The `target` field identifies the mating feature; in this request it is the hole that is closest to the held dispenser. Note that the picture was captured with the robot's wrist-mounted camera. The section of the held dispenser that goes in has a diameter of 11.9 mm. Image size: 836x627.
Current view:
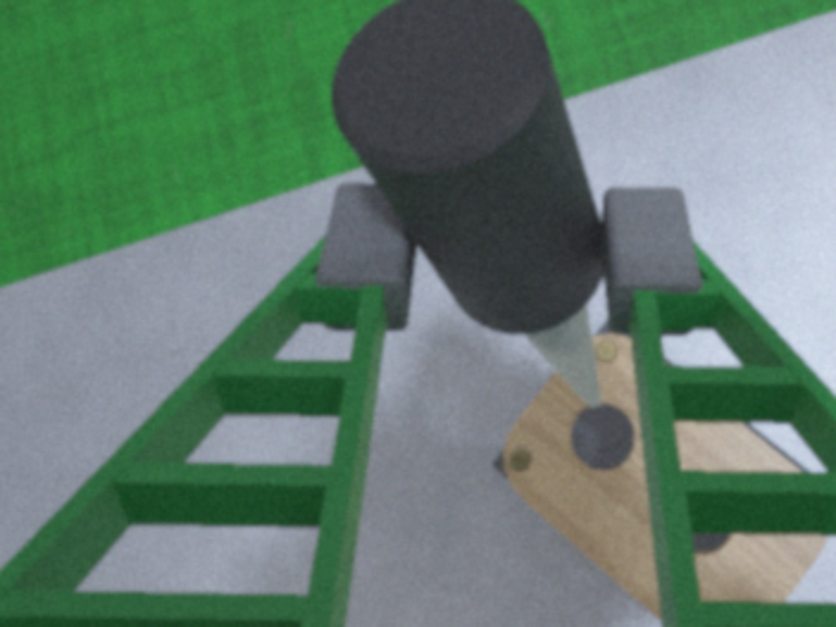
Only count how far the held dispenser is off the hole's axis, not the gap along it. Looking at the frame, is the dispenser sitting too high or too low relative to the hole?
Too high

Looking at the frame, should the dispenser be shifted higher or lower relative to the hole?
Lower

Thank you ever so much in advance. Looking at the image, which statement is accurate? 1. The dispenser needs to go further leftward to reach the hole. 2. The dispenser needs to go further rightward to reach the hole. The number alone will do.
1

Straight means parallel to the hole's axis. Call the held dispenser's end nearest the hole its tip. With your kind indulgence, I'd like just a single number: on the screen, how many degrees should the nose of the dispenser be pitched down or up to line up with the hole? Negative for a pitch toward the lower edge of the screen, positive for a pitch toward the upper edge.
+14°

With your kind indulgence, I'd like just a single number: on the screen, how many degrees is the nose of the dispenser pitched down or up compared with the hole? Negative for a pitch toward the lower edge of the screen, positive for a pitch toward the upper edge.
-14°

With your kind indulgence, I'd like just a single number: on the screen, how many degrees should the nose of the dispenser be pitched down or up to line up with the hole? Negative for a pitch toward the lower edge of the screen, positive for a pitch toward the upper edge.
+14°

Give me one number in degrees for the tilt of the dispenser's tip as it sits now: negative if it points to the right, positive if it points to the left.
-4°

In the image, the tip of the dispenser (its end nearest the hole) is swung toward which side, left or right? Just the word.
right

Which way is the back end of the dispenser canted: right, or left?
It's canted left.
